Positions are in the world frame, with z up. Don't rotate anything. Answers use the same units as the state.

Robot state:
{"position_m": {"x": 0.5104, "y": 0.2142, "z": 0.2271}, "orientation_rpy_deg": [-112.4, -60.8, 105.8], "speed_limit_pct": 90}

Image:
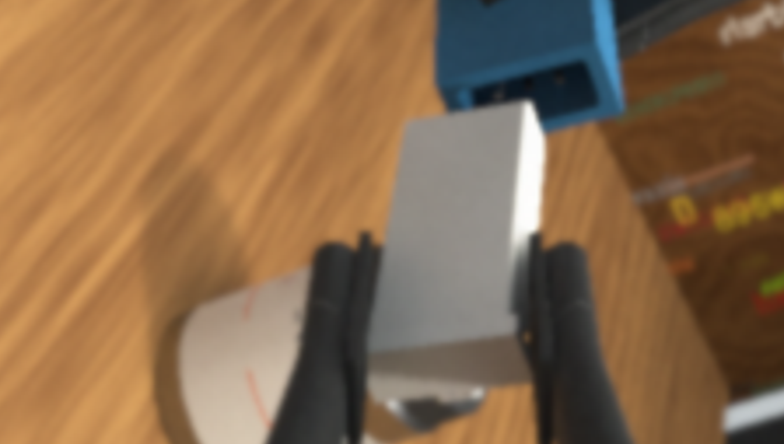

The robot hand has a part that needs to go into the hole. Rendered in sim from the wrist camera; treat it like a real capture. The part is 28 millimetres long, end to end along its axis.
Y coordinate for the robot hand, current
0.2142
